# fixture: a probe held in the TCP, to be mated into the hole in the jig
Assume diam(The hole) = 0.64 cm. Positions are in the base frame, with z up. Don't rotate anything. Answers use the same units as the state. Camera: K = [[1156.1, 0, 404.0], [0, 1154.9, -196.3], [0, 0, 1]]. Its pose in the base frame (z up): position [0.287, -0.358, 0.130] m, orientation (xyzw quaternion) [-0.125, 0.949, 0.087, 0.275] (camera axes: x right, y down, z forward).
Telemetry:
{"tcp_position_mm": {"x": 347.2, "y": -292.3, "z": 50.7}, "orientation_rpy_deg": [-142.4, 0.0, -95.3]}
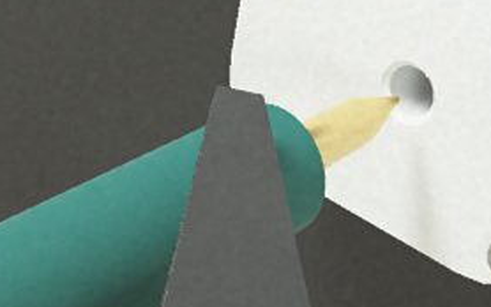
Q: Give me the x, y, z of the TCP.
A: {"x": 347.2, "y": -292.3, "z": 50.7}
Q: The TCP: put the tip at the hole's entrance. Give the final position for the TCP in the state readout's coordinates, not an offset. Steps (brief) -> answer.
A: Now at {"x": 347.2, "y": -292.3, "z": 50.7}
Move by {"x": 0.4, "y": 0.4, "z": -3.1}
x: 347.2 + 0.4 = 347.6
y: -292.3 + 0.4 = -291.9
z: 50.7 - 3.1 = 47.6
Answer: {"x": 347.6, "y": -291.9, "z": 47.6}
